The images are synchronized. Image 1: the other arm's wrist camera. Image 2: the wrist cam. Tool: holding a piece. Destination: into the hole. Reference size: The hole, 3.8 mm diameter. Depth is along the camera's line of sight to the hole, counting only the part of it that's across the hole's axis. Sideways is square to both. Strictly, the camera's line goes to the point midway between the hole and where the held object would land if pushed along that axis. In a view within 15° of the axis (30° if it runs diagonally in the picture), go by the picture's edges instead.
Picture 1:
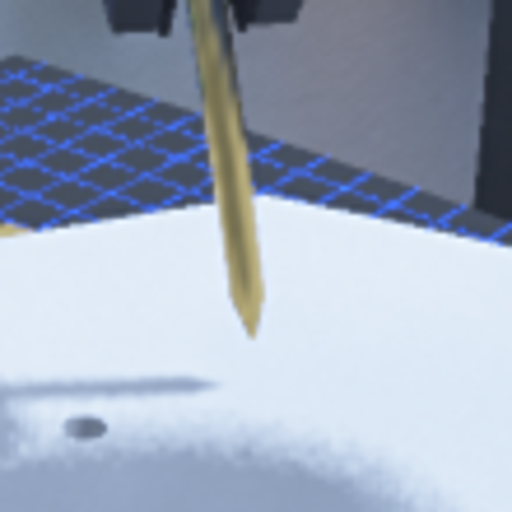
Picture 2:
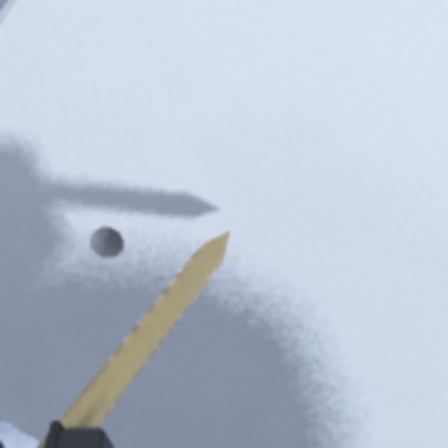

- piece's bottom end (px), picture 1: [253, 339]
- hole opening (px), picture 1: [83, 425]
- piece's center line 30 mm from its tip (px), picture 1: [209, 20]
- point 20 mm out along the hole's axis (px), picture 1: [83, 205]
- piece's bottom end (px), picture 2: [228, 233]
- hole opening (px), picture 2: [106, 243]
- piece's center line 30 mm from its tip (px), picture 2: [84, 416]
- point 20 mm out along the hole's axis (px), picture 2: [35, 339]
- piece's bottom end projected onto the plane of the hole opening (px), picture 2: [238, 214]
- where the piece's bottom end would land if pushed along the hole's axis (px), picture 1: [250, 386]
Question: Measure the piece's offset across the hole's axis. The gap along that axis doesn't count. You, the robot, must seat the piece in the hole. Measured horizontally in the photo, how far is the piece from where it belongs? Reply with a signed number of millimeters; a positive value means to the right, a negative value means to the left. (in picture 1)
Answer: +13.8 mm
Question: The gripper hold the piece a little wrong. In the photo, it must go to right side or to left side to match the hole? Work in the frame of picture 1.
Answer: Left side
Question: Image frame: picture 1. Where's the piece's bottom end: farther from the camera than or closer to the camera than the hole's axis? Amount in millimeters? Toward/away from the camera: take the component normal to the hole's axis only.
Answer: farther, 7.2 mm
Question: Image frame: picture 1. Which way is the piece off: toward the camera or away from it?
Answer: Away from the camera, 7.2 mm.
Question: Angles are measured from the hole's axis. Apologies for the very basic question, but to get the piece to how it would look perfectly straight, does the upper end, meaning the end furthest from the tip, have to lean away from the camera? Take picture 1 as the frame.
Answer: Yes
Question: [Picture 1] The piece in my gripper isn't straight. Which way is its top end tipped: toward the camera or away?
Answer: Toward the camera.
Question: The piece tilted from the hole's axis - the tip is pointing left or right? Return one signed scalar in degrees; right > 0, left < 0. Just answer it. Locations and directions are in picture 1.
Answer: 8.6
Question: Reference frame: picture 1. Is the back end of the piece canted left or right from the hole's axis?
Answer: left
